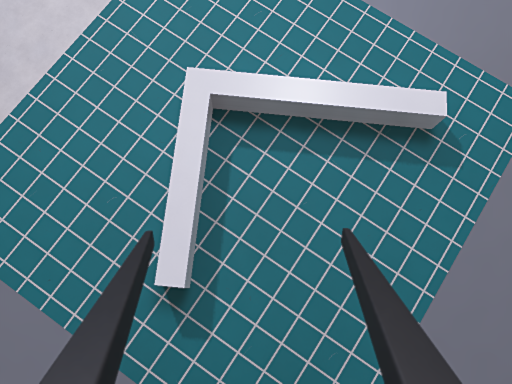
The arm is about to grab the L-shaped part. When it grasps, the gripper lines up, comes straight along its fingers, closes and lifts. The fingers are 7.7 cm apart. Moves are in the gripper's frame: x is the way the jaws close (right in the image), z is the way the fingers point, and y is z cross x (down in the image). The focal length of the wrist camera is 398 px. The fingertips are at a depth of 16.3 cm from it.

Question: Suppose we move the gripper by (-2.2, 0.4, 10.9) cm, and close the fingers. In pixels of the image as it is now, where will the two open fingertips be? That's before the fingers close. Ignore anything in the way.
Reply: (152, 137) and (271, 136)

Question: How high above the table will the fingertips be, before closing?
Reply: 0.3 cm

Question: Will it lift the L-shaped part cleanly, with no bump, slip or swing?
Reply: Yes.

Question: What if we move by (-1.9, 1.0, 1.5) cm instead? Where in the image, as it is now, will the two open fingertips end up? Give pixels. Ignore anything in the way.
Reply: (119, 233) and (289, 230)

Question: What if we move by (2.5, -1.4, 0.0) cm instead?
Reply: (213, 208) and (408, 206)

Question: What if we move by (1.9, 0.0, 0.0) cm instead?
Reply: (199, 236) and (386, 234)

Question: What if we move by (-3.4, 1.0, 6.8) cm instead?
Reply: (117, 176) and (254, 175)
